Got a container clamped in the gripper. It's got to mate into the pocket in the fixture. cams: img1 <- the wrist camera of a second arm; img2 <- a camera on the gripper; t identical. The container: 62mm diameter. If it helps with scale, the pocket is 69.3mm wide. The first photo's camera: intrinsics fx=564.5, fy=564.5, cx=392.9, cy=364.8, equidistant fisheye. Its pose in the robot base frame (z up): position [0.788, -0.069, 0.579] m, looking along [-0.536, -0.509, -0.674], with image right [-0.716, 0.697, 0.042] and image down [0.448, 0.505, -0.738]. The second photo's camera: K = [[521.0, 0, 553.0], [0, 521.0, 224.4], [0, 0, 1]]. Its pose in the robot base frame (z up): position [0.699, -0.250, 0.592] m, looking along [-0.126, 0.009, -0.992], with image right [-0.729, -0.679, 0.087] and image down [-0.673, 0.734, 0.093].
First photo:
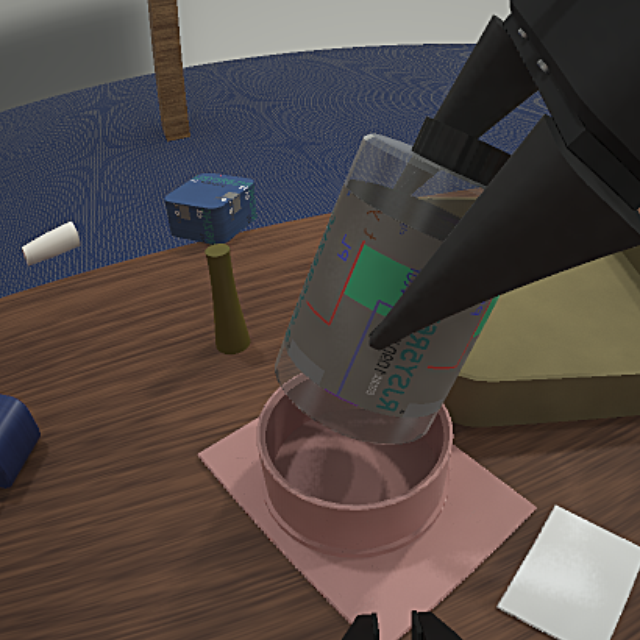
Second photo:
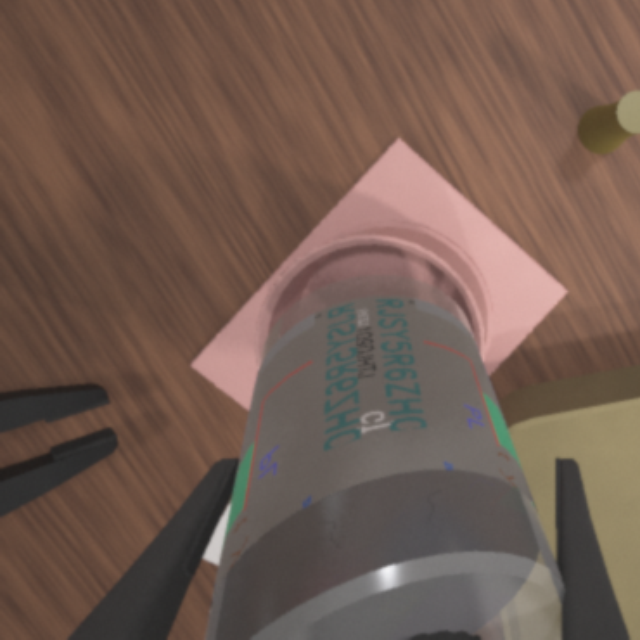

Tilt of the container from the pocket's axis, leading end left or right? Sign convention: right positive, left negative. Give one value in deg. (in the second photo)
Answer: -15.6
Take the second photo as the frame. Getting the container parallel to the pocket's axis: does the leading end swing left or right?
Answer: right
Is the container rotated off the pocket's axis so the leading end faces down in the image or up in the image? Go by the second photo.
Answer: up
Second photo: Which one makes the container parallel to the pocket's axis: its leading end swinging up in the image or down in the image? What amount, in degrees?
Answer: down, 20.0°
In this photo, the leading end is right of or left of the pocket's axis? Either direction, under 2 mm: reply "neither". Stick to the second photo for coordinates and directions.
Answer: right
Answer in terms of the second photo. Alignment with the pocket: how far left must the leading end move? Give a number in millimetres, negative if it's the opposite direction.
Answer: 4.0
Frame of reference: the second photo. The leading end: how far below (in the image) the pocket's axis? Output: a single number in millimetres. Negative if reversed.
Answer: -0.9
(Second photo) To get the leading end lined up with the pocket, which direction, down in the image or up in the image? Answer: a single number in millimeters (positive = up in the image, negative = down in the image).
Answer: -0.9
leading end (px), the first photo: [352, 393]
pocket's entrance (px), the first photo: [354, 426]
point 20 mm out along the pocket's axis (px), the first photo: [354, 389]
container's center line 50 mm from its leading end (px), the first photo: [407, 274]
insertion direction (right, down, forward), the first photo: [-0.04, 0.74, 0.67]
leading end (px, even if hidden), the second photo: [373, 357]
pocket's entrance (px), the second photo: [371, 346]
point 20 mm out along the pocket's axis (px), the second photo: [354, 368]
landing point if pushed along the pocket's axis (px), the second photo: [383, 343]
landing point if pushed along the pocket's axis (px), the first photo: [353, 418]
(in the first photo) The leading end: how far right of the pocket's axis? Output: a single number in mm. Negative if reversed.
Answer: -0.5
